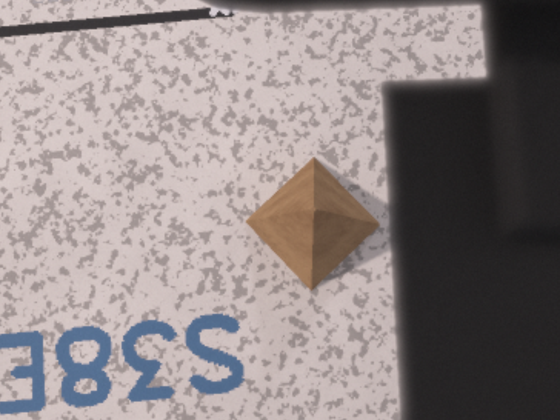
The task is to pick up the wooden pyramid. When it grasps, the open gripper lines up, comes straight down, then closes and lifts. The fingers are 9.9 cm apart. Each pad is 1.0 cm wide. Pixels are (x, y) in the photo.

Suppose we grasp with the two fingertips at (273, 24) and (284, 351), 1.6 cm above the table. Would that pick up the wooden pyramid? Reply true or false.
false
